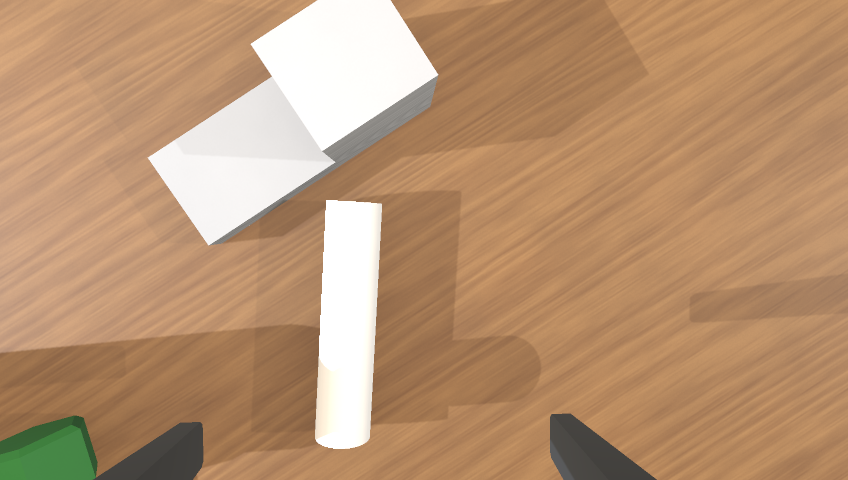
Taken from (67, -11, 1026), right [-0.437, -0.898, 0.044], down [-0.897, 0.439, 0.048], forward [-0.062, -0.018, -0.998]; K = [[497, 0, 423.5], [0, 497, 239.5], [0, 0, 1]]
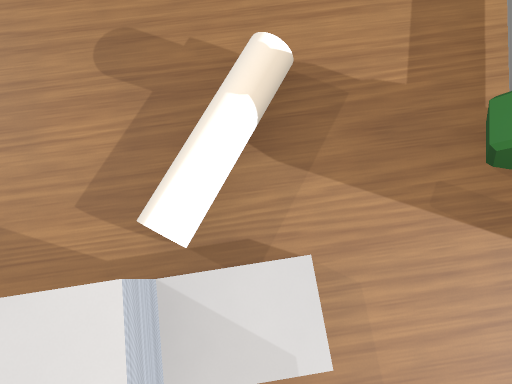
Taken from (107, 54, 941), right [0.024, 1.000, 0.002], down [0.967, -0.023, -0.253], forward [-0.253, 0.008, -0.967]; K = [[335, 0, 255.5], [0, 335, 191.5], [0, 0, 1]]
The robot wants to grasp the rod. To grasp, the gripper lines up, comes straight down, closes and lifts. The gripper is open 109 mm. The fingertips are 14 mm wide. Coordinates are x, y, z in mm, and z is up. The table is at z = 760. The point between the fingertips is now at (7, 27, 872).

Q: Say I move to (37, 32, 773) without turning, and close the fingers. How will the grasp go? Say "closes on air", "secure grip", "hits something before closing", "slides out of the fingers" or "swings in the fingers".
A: secure grip
